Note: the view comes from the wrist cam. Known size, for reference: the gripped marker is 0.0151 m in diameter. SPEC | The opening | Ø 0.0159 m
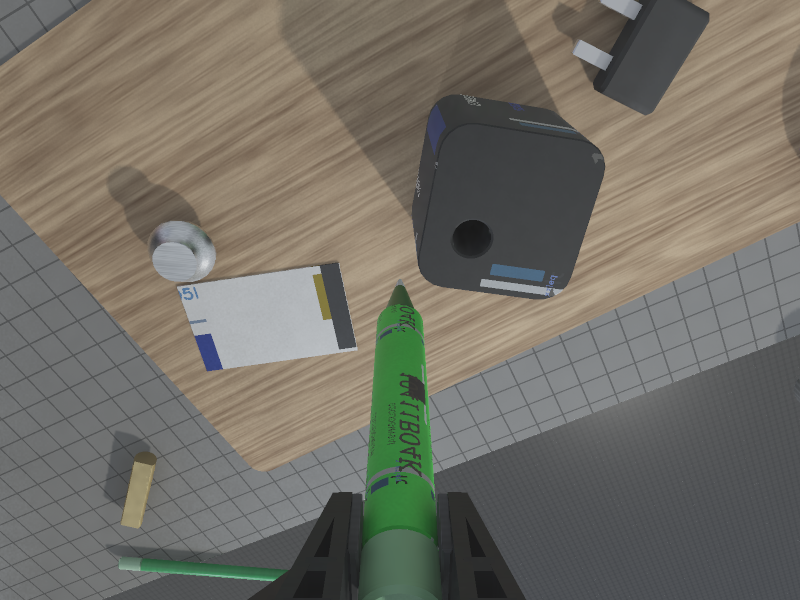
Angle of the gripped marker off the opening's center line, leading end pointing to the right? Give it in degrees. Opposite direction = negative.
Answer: 1
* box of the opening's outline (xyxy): [452, 220, 491, 256]
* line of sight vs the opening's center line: 24°
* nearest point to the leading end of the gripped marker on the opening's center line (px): (480, 264)
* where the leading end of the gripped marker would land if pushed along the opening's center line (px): (398, 253)
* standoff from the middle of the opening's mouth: 25 mm
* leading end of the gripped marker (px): (400, 280)
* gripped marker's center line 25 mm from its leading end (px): (400, 311)
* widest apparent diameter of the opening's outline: 39 px
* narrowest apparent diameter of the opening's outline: 35 px
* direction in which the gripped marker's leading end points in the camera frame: [0.00, -0.44, 0.90]
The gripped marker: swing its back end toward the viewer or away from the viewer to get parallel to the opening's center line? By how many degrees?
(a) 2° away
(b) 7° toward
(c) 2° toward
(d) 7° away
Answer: a
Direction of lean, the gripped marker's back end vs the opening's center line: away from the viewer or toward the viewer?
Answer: toward
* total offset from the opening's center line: 31 mm
